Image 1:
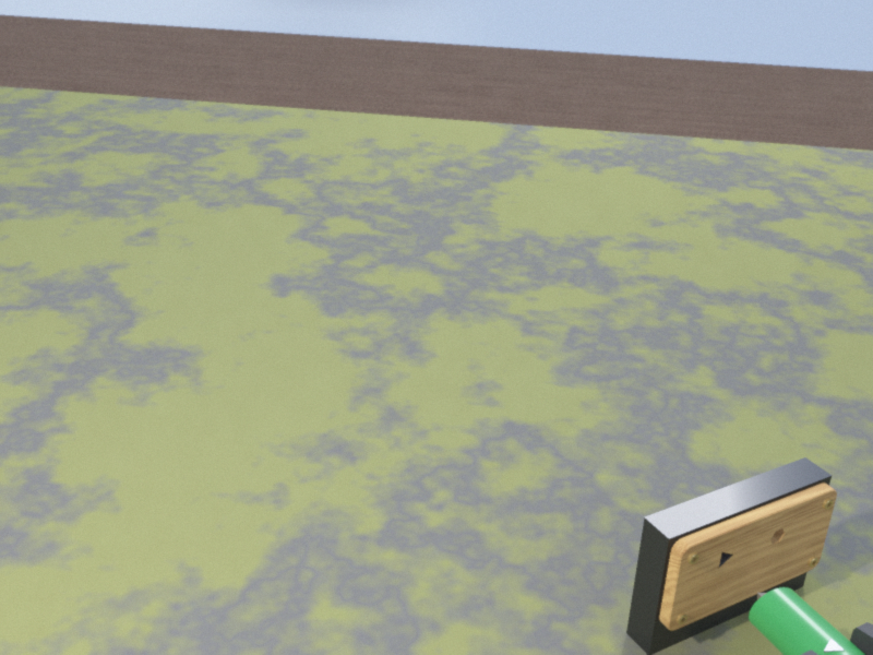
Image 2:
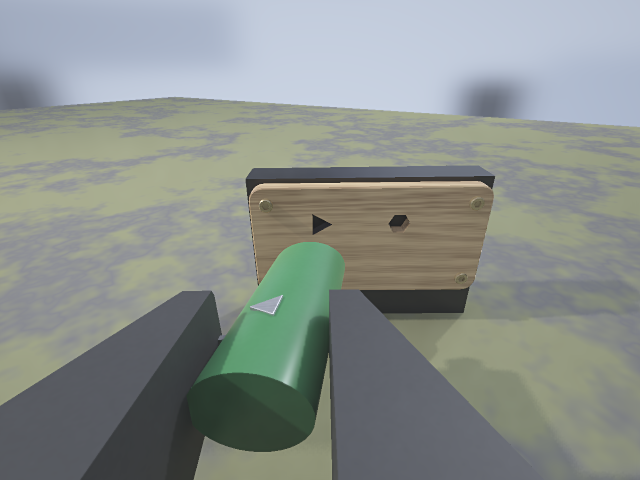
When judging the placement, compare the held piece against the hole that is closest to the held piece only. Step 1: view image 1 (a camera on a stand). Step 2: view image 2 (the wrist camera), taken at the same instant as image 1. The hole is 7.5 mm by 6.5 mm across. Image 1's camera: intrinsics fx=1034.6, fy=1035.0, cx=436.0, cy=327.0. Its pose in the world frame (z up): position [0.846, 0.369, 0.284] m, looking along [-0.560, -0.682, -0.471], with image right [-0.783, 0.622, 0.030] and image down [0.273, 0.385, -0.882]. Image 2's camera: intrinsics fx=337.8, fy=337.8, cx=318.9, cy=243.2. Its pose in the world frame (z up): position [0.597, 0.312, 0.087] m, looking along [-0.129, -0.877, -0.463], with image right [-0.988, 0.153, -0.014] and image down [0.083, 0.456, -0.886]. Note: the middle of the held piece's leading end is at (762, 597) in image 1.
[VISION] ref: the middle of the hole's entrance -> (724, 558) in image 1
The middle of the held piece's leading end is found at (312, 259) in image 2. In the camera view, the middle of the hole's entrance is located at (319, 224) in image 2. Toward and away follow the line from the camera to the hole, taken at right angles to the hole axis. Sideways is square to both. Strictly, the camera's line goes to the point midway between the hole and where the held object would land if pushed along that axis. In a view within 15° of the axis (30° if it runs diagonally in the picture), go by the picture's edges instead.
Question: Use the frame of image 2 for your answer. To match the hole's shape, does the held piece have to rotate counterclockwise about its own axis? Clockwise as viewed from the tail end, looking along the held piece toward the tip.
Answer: No
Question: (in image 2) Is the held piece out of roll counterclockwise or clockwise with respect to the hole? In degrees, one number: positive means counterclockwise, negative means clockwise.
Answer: 11
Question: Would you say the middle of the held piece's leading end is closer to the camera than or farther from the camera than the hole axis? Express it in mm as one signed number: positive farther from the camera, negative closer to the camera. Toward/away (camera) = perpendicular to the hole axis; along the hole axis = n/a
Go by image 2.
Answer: 1.3
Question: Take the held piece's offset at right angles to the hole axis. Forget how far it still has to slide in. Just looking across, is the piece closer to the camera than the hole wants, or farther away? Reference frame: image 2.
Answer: farther away
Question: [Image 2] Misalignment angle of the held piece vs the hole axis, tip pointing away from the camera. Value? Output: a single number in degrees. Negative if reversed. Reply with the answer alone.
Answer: 5
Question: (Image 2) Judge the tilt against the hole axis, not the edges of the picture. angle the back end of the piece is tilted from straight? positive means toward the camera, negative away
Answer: +5°
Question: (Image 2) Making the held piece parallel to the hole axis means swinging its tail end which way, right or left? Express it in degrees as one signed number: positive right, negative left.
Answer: 9
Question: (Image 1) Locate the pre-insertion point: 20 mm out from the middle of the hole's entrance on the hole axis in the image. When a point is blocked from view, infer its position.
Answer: (765, 593)
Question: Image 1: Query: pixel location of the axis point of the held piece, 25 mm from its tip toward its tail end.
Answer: (811, 643)
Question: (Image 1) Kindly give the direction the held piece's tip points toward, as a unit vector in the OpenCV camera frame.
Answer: [-0.36, -0.36, 0.86]
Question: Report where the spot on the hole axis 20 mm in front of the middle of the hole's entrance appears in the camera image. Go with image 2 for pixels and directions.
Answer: (318, 254)
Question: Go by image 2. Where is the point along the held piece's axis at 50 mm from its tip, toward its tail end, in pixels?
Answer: (250, 407)
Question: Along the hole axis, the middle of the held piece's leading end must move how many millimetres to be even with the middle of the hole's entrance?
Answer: 20.2 mm
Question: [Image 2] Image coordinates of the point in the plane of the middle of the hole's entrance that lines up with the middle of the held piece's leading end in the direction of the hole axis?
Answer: (314, 228)
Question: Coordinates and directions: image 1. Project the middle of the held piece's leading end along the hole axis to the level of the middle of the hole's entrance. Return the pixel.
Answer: (720, 562)
